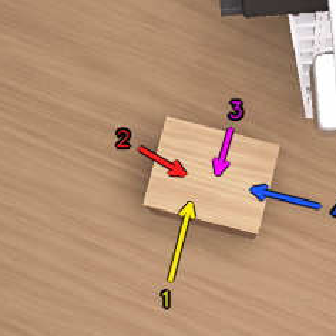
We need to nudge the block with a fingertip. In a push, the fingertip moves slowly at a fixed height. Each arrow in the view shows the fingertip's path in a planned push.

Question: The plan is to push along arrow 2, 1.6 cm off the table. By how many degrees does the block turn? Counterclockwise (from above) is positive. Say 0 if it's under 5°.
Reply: 0
